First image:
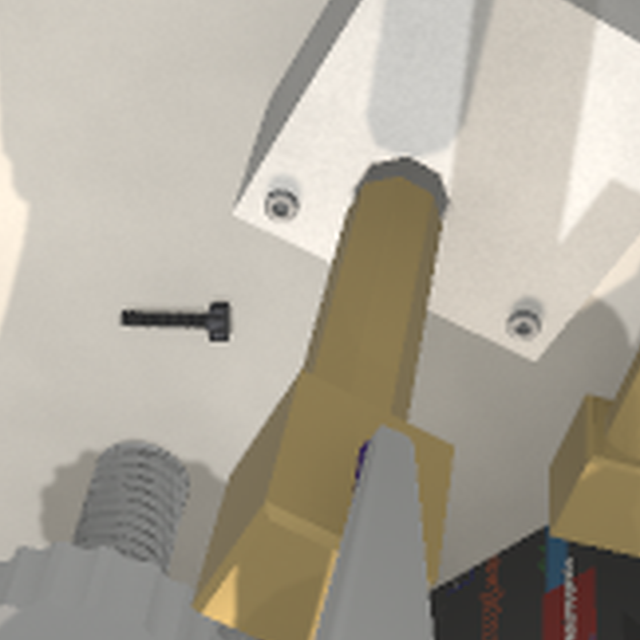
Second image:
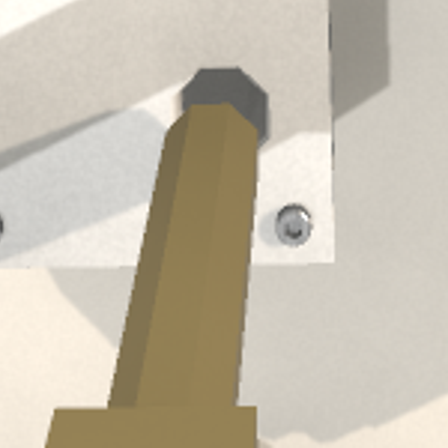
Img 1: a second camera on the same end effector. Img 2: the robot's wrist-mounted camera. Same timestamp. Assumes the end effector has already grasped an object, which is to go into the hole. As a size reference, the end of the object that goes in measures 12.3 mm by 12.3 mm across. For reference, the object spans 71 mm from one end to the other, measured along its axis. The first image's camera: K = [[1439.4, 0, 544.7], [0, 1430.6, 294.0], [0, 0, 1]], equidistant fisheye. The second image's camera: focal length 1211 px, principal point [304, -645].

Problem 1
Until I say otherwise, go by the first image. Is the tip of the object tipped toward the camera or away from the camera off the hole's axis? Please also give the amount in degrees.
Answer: 1.3 degrees away
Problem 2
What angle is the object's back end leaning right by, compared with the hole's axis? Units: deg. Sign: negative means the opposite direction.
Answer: -2.4
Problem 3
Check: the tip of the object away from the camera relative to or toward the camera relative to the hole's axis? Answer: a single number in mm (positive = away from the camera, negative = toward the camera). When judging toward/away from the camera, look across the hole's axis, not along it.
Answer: -1
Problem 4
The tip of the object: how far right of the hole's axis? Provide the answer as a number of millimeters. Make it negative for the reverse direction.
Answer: -1
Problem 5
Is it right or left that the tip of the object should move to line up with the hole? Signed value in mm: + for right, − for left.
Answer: 1
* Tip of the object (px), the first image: [394, 217]
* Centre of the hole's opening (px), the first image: [401, 198]
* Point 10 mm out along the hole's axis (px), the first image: [395, 239]
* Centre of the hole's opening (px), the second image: [220, 117]
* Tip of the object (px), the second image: [212, 150]
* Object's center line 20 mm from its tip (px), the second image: [195, 262]
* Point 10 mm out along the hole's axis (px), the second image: [213, 162]
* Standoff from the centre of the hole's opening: 6 mm
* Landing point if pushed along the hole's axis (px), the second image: [216, 123]
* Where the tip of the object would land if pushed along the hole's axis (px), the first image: [398, 193]
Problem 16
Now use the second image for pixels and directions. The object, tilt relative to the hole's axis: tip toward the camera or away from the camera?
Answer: Toward
